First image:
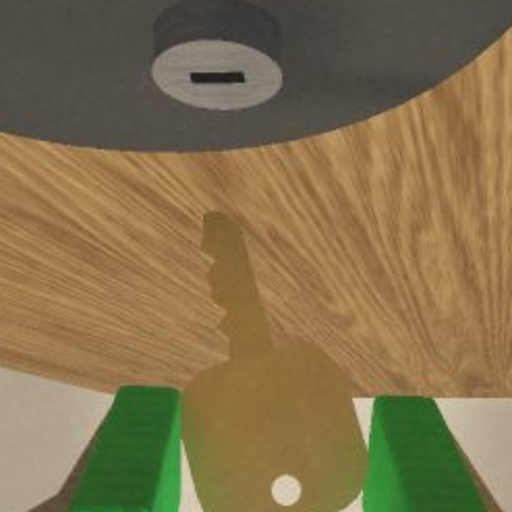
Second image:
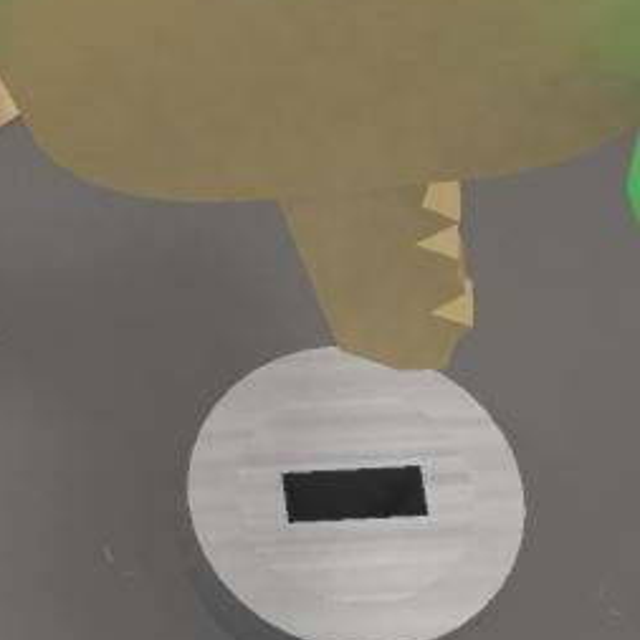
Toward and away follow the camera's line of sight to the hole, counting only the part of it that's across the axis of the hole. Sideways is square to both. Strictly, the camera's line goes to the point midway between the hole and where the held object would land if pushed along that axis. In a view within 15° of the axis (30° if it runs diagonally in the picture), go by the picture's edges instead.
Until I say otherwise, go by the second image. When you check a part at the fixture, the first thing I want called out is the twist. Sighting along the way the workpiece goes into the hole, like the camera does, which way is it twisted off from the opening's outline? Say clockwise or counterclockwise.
clockwise
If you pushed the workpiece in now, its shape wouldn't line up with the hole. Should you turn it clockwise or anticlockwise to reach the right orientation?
Turn it anticlockwise.
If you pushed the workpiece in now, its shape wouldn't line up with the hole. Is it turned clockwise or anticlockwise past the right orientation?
It's turned clockwise past it.
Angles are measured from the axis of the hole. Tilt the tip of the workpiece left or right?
Left
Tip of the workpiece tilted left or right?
Right
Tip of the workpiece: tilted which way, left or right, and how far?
15° to the right
